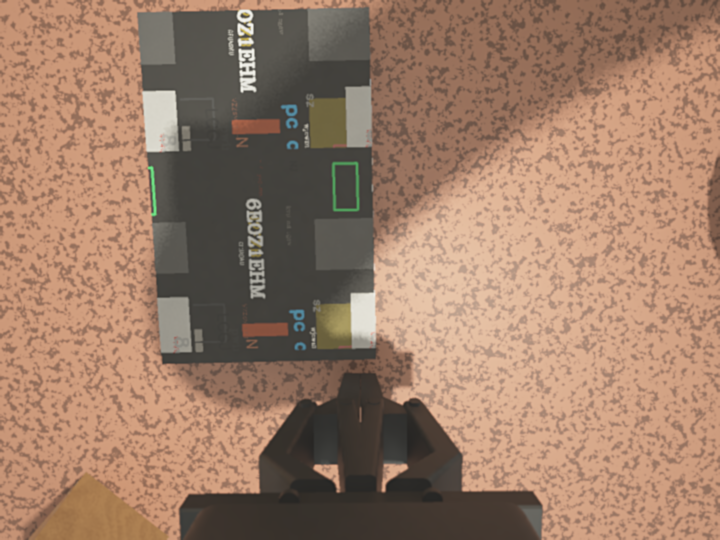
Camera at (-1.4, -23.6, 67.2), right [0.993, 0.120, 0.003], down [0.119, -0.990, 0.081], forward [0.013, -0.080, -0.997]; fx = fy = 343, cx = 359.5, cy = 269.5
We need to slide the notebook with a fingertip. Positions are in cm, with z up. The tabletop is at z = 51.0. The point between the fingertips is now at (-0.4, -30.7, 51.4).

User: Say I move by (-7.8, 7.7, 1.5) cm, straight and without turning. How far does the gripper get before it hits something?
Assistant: About 1.2 cm
